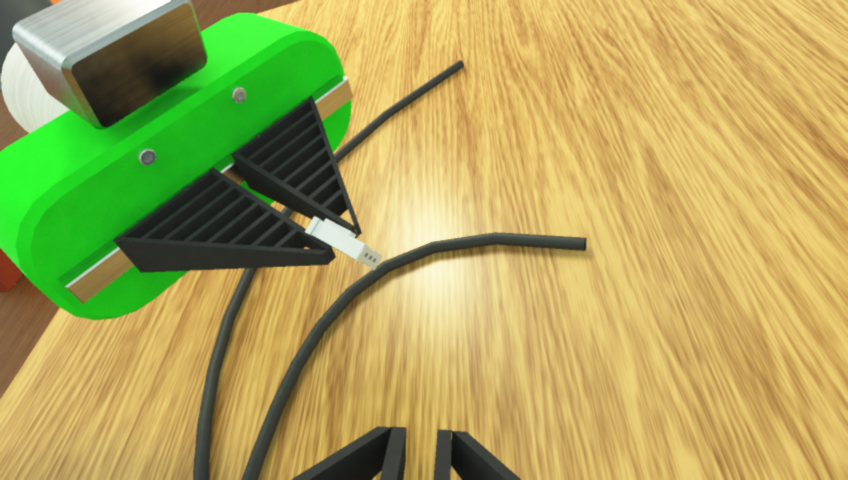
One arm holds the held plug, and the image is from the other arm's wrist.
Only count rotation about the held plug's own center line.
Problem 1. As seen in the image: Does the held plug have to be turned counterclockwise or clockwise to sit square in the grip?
Clockwise
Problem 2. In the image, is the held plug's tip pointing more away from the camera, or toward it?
Toward
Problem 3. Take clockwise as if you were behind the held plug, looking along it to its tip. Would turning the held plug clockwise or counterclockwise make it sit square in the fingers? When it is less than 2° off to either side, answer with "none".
Counterclockwise
